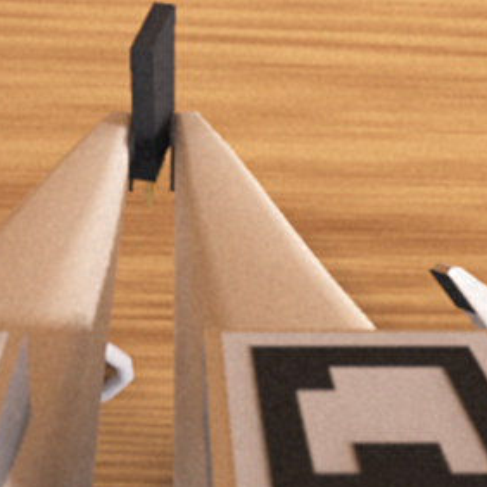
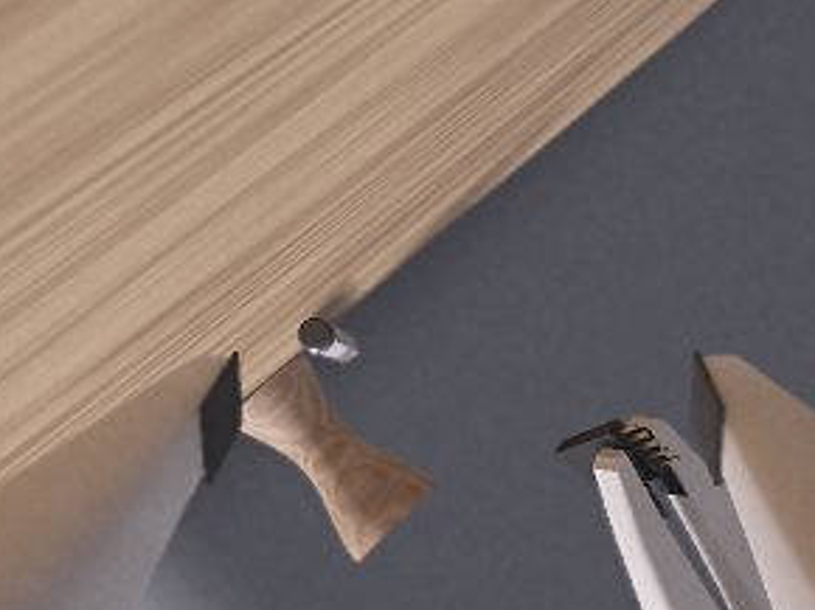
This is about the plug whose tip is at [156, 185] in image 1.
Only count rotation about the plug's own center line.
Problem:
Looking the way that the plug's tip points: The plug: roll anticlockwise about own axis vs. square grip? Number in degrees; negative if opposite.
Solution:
-13
